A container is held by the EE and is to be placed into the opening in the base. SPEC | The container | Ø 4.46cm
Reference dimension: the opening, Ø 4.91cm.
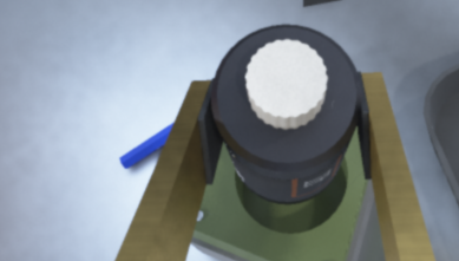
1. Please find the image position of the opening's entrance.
[290, 172]
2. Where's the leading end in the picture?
[286, 146]
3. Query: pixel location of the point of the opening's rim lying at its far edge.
[279, 120]
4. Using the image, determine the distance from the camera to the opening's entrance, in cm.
25.2 cm
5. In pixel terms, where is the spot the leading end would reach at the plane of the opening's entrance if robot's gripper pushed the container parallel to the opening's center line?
[290, 164]
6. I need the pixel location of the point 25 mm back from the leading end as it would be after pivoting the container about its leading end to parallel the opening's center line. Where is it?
[281, 122]
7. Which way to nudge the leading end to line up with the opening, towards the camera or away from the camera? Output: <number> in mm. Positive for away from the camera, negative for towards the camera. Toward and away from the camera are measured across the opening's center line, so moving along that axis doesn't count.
-4
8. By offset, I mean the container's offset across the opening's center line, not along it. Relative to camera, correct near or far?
Near
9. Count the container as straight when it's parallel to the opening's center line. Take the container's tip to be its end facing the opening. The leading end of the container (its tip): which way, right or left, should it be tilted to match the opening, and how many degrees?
Right, 3°
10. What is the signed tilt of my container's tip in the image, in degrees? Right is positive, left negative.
-3°
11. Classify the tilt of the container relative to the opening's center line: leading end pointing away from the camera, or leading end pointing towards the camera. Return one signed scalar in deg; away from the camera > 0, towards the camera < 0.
8
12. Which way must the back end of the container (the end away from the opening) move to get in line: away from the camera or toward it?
Away from the camera
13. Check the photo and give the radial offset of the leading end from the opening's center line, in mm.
4
